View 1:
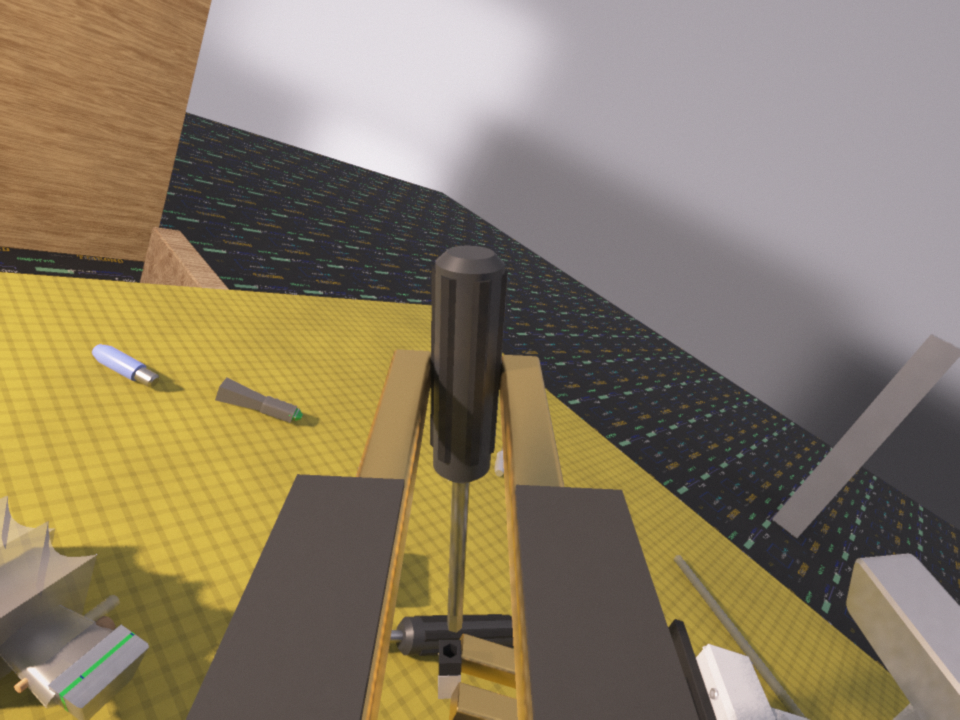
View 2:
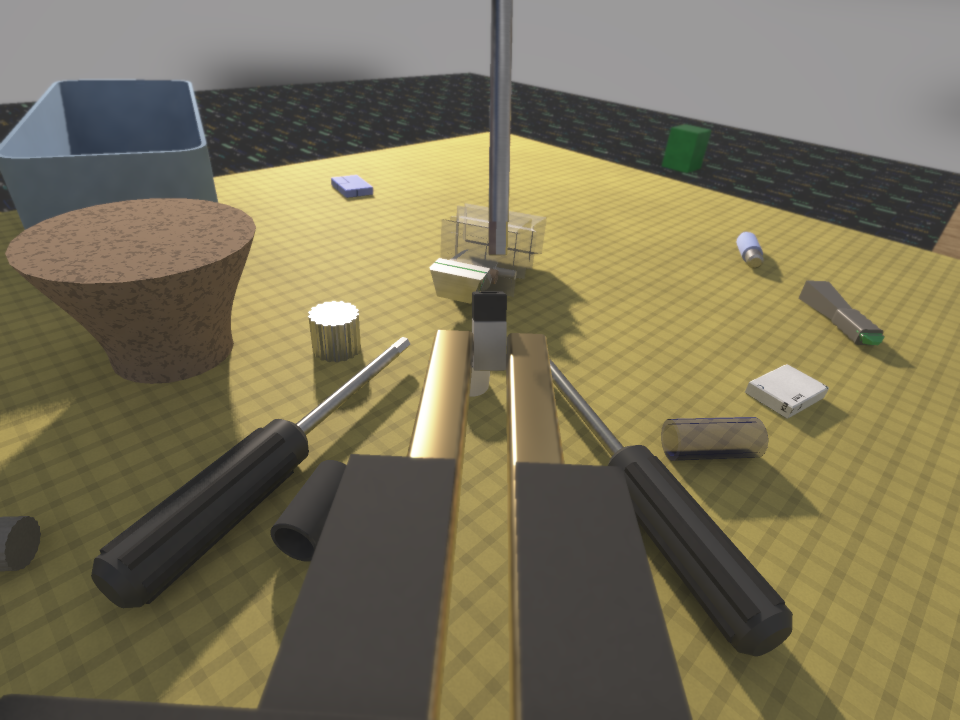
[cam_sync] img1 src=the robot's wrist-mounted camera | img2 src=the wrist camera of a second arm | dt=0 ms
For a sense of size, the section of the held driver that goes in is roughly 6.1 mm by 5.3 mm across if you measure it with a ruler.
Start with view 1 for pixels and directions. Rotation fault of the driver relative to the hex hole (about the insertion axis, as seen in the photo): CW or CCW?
CCW
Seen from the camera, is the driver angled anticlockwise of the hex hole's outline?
Yes
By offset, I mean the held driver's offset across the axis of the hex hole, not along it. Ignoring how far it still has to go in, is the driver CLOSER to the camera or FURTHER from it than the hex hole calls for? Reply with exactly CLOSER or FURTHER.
FURTHER
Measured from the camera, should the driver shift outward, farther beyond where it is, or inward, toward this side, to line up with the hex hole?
Inward
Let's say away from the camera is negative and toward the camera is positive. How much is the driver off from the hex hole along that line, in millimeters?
-3 mm
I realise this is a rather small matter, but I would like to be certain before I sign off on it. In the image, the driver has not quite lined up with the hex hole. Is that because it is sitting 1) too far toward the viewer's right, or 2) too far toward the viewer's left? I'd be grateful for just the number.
1
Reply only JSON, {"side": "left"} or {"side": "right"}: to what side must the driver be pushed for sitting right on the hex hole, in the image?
{"side": "left"}
